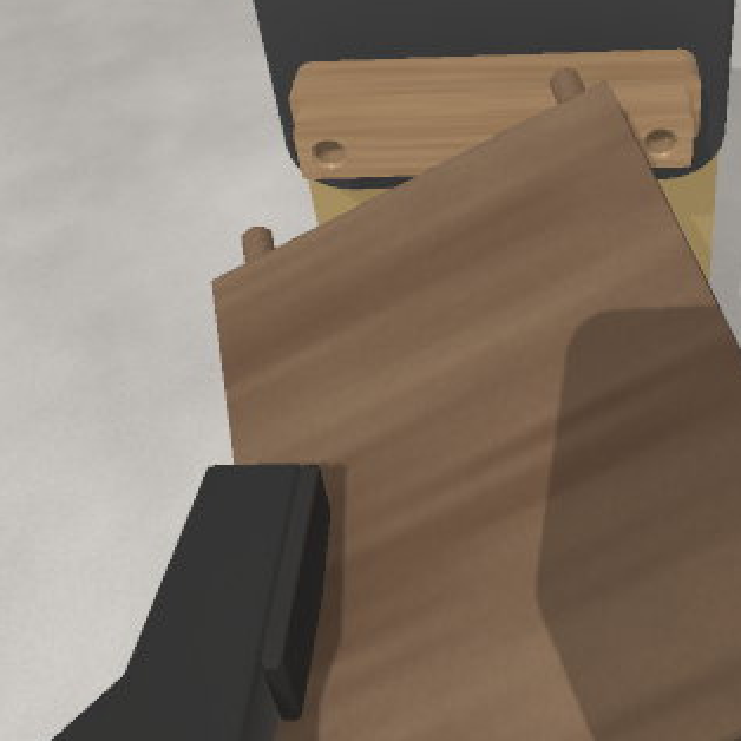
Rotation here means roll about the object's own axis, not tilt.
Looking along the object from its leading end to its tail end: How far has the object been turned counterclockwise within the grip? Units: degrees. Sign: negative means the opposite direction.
-18
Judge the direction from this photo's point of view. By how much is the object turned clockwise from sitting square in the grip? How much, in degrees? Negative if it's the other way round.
-18
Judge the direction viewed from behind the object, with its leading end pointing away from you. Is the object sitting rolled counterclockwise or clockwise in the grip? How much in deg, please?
18° counterclockwise
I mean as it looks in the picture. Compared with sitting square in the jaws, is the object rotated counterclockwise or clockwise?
Counterclockwise
